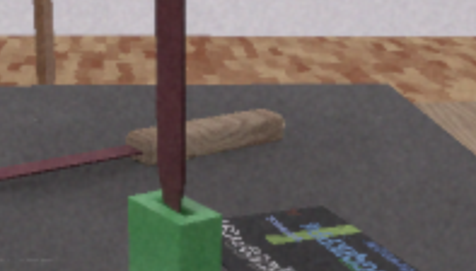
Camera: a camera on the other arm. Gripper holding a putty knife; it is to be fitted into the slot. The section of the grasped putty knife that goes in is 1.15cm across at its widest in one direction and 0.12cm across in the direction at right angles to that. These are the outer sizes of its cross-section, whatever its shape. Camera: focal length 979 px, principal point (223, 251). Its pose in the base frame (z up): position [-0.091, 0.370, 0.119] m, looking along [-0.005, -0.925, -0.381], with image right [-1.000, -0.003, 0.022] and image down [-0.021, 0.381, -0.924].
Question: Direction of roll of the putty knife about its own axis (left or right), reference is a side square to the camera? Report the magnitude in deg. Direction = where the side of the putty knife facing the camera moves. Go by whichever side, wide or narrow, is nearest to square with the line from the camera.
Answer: right, 26°
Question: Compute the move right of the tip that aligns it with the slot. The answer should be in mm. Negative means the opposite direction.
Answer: 0.5
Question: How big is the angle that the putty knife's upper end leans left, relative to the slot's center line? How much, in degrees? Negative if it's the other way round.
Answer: 0
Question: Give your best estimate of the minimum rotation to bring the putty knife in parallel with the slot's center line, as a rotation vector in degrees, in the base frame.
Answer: [5, 0, 0]
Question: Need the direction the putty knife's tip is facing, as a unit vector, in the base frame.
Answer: [0.00, -0.09, -1.00]
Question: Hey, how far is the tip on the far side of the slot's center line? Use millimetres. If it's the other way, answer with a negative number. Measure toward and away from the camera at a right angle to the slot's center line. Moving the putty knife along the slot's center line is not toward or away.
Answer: -2.0
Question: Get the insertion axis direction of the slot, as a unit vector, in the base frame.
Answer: [0.00, 0.00, -1.00]
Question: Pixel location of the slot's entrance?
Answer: (174, 205)
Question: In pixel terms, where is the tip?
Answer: (171, 207)
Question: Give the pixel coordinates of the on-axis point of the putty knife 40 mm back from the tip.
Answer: (170, 22)
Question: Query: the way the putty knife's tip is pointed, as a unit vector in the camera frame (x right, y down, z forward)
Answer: [-0.02, 0.89, 0.46]
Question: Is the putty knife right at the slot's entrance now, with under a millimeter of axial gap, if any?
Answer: yes
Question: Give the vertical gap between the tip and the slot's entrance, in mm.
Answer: 0.5 mm
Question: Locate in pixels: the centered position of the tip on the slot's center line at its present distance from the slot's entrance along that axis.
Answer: (174, 203)
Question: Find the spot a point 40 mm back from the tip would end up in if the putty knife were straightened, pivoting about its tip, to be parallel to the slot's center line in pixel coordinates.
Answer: (171, 18)
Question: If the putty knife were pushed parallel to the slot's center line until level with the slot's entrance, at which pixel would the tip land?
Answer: (171, 209)
